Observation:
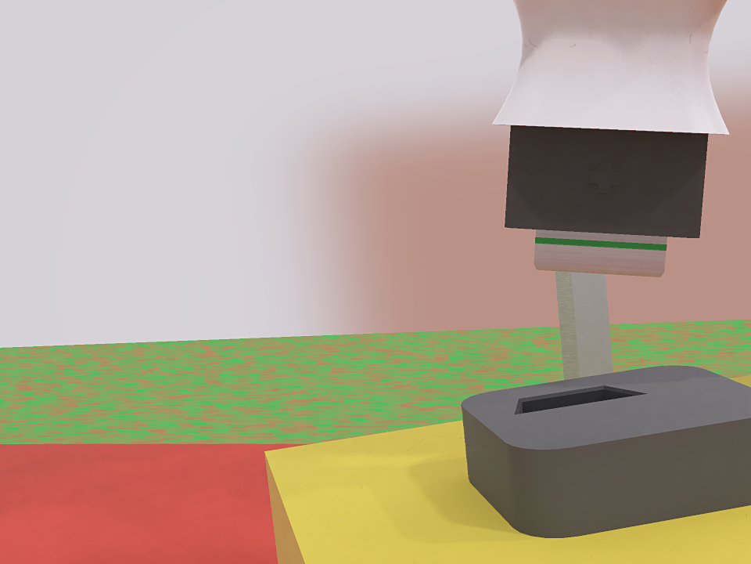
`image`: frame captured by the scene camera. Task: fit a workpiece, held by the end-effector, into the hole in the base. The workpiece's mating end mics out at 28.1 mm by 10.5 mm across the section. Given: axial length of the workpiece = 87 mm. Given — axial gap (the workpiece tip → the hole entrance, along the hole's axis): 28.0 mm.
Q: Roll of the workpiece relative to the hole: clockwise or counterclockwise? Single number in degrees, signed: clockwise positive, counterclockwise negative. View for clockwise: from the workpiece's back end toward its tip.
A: 20

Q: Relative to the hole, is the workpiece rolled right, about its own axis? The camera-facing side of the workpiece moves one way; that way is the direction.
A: No
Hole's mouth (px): [571, 397]
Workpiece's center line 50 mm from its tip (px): [613, 42]

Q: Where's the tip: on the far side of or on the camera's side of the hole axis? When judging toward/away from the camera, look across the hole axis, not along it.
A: Far side

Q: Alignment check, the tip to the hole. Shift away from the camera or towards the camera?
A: Towards
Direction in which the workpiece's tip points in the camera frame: [-0.04, 0.99, 0.14]

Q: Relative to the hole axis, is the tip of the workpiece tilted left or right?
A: Left

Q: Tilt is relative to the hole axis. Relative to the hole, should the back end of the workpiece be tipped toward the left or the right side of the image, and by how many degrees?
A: Toward the left side, 8 degrees
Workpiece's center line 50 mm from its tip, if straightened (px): [579, 43]
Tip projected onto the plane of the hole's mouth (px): [606, 392]
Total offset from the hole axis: 8 mm
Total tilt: 8°
